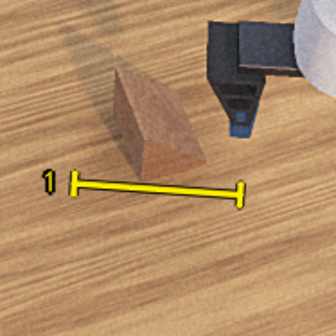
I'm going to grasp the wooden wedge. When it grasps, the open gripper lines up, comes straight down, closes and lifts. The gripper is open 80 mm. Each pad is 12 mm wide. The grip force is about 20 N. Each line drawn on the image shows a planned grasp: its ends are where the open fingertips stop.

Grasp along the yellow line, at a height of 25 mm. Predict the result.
The fingers miss it, and close on air.
